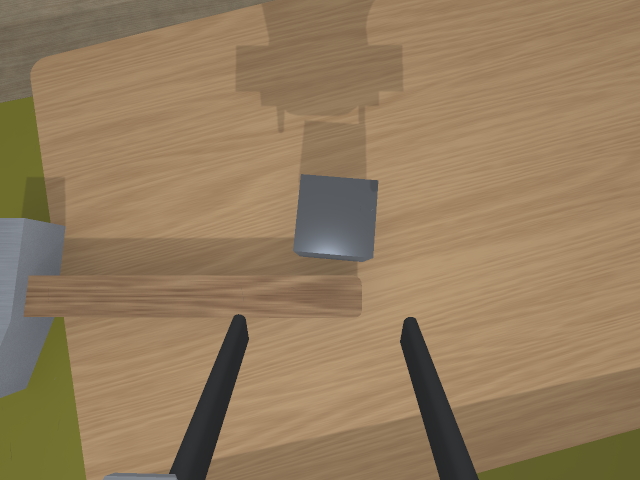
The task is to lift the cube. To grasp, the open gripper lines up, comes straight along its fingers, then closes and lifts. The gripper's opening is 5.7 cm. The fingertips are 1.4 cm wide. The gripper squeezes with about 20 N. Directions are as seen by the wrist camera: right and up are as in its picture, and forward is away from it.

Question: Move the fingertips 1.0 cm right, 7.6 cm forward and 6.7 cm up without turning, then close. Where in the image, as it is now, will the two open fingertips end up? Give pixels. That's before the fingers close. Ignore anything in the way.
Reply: (293, 185) and (382, 186)

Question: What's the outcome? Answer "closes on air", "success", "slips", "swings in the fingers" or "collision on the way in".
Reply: success

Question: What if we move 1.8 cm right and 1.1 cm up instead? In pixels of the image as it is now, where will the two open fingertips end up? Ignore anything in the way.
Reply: (296, 297) and (450, 299)

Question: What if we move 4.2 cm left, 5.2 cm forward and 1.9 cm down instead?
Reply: (196, 332) and (298, 334)

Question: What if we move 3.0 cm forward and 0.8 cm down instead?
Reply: (263, 324) and (383, 326)

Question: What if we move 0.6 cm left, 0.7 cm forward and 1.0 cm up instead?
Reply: (237, 295) and (379, 297)

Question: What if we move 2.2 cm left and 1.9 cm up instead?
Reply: (188, 276) and (340, 278)

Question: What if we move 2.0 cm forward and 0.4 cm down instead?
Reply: (260, 321) and (389, 323)

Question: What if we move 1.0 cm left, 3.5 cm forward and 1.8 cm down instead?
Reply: (246, 340) and (361, 342)
